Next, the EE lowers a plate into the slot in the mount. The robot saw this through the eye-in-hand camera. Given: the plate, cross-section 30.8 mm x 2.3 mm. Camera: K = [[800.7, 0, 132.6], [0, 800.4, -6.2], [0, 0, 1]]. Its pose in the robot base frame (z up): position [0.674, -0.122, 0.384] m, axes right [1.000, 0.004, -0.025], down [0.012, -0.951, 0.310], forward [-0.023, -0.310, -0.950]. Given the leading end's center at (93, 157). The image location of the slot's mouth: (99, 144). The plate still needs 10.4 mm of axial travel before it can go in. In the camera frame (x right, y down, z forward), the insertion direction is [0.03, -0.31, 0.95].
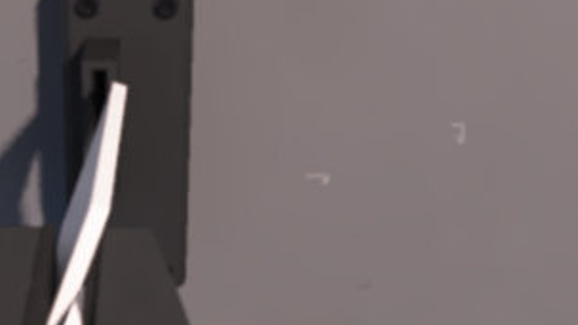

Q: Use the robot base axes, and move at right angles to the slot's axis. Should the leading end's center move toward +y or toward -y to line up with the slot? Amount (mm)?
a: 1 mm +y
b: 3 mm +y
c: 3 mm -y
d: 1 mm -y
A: c

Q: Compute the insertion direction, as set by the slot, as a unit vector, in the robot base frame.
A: [0.00, 0.00, -1.00]

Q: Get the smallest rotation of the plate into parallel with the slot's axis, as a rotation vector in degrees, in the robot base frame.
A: [0, 1, 0]

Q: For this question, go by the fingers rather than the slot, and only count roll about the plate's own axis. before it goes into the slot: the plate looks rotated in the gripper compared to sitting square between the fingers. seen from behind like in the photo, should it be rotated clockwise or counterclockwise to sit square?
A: counterclockwise

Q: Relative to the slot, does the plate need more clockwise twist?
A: No.

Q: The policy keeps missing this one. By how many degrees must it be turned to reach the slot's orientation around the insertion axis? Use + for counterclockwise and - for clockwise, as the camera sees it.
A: 18°

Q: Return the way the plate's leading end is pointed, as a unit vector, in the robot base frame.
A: [0.03, 0.00, -1.00]

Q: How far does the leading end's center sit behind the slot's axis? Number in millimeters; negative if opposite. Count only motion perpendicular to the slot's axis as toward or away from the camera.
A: -3

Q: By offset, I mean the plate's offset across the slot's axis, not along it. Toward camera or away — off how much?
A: 3 mm toward the camera.

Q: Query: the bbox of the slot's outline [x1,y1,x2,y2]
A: [91, 69, 108, 214]

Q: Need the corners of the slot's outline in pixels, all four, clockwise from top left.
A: (91, 69), (107, 69), (108, 214), (93, 214)

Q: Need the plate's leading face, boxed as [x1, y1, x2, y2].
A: [62, 82, 126, 228]

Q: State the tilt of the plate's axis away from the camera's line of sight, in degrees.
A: 30°

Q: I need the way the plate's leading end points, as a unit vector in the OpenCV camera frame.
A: [0.05, -0.31, 0.95]

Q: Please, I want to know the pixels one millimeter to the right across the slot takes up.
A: 5.2

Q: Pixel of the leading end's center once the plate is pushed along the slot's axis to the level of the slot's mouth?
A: (97, 130)

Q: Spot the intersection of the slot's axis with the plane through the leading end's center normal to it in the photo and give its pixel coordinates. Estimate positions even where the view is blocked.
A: (96, 172)

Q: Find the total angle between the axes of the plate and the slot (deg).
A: 1°
